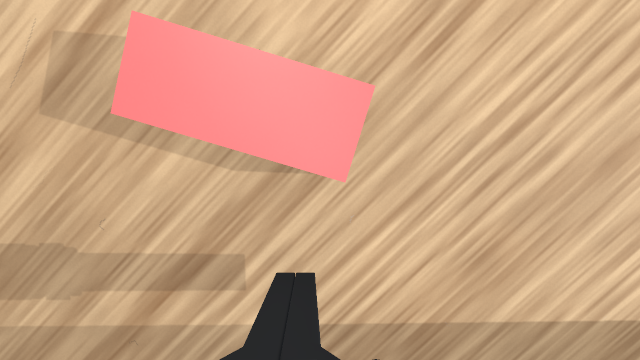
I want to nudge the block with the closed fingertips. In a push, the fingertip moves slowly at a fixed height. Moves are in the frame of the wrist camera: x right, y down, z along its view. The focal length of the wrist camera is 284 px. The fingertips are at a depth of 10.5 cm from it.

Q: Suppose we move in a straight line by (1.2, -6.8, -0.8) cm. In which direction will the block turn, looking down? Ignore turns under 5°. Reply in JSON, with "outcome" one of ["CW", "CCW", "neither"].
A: {"outcome": "CCW"}

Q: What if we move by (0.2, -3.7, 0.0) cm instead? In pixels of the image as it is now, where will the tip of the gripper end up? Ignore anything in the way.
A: (300, 194)

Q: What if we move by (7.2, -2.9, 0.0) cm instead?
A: (489, 215)

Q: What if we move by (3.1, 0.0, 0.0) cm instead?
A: (379, 293)
